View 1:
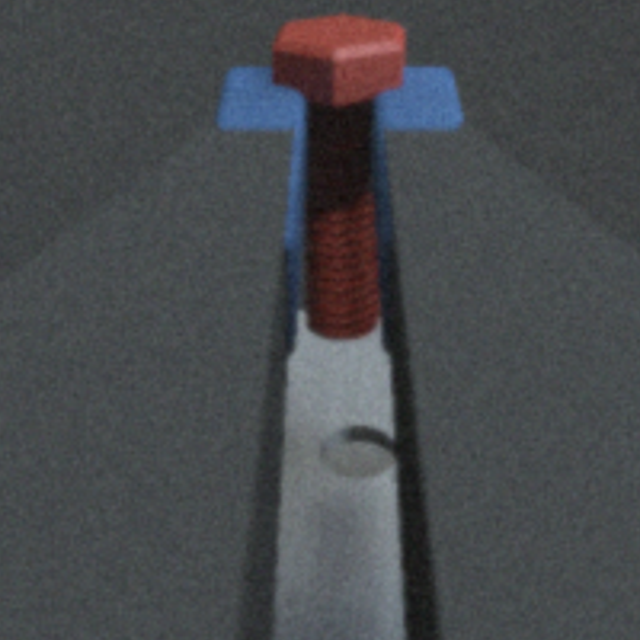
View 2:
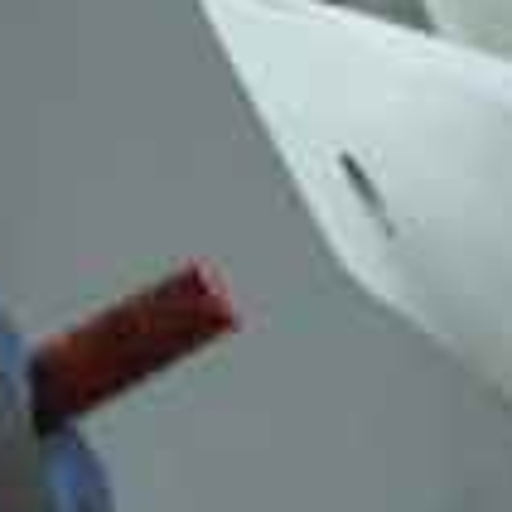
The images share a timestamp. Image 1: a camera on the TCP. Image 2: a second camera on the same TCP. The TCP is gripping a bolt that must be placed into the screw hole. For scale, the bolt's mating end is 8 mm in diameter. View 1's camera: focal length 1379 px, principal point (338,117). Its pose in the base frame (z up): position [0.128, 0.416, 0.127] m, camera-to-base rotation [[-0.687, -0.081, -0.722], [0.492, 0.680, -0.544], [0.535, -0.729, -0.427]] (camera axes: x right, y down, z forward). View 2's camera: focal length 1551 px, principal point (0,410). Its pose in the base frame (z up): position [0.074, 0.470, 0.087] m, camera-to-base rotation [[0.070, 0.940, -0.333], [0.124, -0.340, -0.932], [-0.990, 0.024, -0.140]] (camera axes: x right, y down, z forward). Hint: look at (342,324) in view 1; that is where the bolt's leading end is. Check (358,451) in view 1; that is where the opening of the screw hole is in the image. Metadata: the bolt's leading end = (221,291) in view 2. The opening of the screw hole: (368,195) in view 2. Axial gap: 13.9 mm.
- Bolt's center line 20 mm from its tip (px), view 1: (340,145)
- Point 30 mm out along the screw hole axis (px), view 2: (57,388)
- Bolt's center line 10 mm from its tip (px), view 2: (120,348)
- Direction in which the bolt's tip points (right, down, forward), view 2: [0.85, -0.48, -0.22]
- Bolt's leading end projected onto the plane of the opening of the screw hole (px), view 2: (361,204)
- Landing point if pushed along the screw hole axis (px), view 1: (342,427)
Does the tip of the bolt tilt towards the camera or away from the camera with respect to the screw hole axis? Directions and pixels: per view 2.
Towards
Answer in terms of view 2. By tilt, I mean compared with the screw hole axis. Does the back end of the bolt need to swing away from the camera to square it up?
No
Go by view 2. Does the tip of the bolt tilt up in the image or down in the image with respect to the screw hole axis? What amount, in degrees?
2.5 deg down
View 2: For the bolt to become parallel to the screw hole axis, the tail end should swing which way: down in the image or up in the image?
Down
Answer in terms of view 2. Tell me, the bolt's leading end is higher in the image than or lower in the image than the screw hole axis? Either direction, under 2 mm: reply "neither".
neither
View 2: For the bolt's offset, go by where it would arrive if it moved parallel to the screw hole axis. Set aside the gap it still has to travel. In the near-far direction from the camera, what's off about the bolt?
It's too far from the camera.
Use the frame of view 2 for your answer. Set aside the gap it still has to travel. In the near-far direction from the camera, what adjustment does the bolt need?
Move it nearer the camera.
